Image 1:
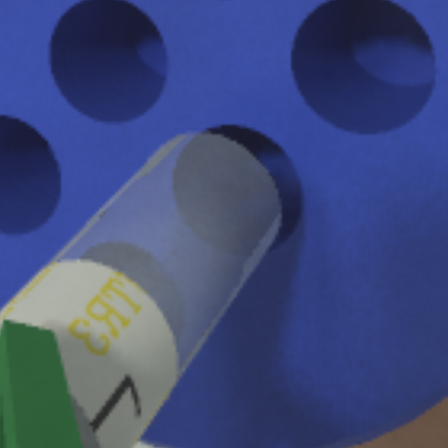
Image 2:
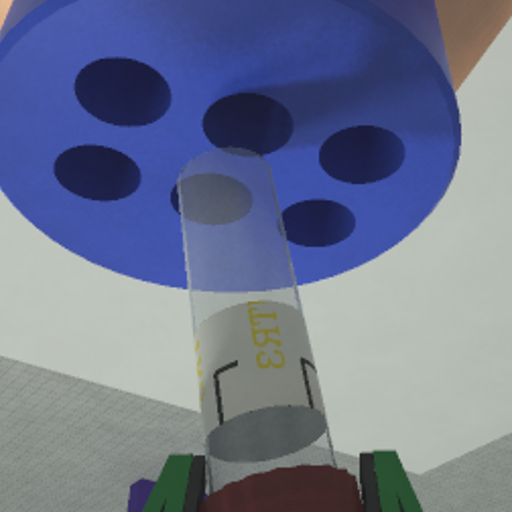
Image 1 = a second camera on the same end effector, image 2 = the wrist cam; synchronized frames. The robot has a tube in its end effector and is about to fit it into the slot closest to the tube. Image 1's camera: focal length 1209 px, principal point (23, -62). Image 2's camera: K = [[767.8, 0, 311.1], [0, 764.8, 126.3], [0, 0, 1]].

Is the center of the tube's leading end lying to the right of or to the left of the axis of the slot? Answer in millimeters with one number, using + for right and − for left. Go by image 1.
1.5
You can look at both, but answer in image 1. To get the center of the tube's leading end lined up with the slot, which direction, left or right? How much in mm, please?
1.5 mm left
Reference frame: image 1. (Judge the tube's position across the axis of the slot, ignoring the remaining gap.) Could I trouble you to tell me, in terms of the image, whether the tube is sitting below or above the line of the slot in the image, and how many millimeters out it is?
Above, 3.8 mm
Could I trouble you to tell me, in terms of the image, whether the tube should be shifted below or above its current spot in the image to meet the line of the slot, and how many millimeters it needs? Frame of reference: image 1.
Below, 3.8 mm
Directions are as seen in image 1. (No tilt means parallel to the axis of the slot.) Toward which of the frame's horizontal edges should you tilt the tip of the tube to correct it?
Toward the bottom edge
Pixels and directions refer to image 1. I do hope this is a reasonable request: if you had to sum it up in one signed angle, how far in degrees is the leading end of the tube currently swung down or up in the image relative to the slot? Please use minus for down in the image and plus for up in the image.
+10°
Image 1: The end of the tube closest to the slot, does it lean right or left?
It leans right.
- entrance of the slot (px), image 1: (236, 190)
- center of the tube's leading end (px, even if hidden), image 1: (215, 194)
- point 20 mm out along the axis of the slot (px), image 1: (188, 235)
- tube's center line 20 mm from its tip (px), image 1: (153, 269)
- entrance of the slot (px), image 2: (248, 126)
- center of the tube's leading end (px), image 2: (224, 176)
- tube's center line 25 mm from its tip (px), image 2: (241, 282)
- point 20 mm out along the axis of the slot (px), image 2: (244, 200)
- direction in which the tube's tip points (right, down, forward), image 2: [-0.20, -0.69, 0.69]
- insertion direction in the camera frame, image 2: [-0.02, -0.71, 0.70]
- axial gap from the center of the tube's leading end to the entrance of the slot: 14.2 mm
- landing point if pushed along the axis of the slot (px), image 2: (228, 125)
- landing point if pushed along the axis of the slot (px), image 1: (246, 166)
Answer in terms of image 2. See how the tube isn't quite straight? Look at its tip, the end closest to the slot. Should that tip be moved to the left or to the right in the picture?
Right
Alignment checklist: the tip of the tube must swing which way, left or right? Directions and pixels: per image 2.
right
